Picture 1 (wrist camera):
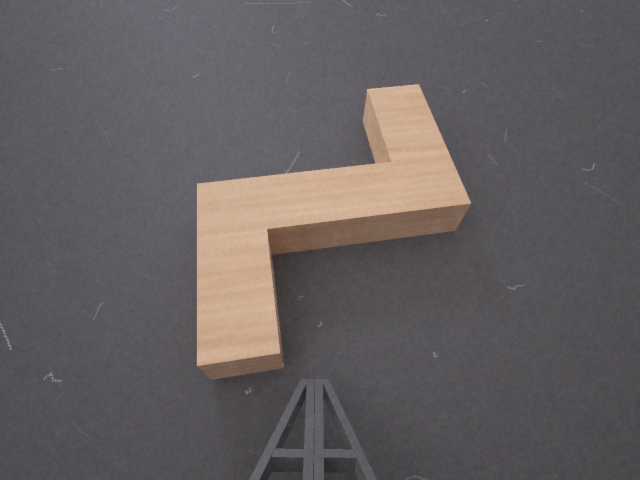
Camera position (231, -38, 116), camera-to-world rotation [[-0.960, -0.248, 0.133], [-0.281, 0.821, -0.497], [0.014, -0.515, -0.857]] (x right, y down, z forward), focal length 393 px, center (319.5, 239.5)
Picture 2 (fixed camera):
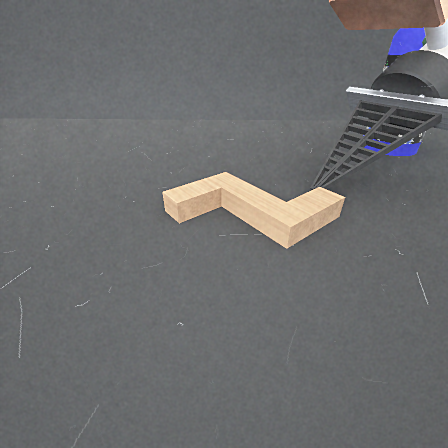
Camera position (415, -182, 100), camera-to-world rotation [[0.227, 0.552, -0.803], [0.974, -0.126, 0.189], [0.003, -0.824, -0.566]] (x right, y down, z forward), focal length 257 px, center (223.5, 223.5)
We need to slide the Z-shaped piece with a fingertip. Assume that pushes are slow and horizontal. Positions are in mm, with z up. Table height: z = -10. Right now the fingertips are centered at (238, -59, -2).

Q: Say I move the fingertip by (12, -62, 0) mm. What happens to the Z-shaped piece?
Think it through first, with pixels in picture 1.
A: The push goes from (314, 385) to (331, 206).
In picture 1, it goes mostly up.
The center of mass is at (331, 208).
The push's line passes through the center of mass.
Pushing up, through the center of mass, slides it with almost no turn.
Answer: It slides along with almost no turn.
